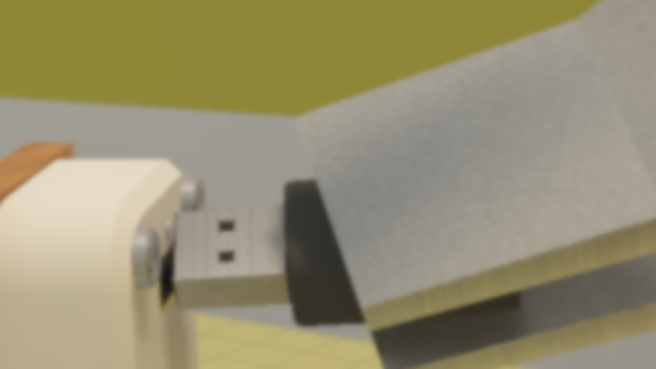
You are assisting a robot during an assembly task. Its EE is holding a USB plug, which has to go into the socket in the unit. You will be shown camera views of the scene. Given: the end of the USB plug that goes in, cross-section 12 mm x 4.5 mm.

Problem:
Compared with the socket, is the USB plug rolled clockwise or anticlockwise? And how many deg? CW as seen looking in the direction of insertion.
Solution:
anticlockwise, 27°

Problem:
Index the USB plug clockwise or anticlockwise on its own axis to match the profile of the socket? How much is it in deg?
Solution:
clockwise, 27°

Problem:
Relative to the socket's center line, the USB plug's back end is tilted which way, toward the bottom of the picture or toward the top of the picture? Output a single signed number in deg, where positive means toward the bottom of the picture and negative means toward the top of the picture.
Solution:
-5

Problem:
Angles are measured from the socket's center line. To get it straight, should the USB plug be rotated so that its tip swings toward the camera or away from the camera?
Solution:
Away from the camera

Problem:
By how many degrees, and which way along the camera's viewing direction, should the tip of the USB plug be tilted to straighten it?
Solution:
4° away from the camera

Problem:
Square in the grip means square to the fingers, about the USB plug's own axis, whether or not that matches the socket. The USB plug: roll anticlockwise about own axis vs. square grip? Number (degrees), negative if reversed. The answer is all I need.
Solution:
-28
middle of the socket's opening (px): (169, 274)
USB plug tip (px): (176, 260)
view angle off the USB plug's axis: 84°
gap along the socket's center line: 0.8 mm
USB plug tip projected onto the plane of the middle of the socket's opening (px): (168, 260)
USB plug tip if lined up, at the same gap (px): (177, 275)
